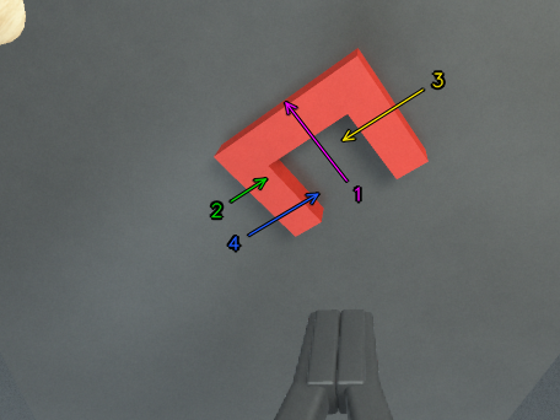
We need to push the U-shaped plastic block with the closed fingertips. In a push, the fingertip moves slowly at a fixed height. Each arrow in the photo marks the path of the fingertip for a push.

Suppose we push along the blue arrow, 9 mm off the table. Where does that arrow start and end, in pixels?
From (248, 235) to (317, 194)

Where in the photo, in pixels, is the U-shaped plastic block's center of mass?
(315, 143)

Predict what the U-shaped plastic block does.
It slides, and turns counterclockwise by about 20° (seen from above).
